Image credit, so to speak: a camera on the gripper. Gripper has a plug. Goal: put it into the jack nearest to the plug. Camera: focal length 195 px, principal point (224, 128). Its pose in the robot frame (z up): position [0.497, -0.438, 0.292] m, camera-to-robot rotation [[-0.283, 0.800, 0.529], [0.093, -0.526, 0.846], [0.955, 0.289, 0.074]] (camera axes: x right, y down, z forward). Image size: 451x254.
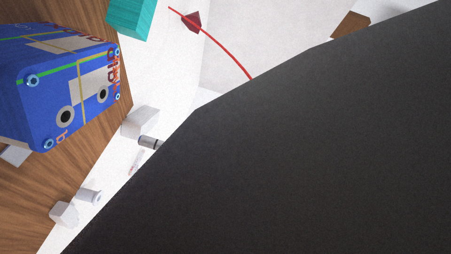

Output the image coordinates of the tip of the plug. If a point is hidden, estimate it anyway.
(139, 139)
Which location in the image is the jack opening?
(65, 116)
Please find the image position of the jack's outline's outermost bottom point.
(63, 122)
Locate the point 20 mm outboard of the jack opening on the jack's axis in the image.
(102, 127)
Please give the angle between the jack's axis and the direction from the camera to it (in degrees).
56°
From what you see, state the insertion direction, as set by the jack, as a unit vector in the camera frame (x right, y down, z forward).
[-0.95, -0.29, -0.07]
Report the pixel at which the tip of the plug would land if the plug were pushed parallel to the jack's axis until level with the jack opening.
(65, 117)
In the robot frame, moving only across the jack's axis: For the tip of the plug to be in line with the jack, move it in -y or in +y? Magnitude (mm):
+y, 0.4 mm
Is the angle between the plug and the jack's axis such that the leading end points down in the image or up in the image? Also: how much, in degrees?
up, 1°
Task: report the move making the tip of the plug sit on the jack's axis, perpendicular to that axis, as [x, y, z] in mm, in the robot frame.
[-0.6, 0.4, 0.0]
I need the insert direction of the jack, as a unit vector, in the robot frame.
[0.00, 0.00, -1.00]
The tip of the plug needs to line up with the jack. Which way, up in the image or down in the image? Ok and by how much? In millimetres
up, 0.7 mm
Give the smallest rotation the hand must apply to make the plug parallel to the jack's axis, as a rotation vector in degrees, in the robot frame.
[4, -5, 0]
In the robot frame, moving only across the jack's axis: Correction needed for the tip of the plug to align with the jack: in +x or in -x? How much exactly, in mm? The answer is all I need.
-x, 0.6 mm
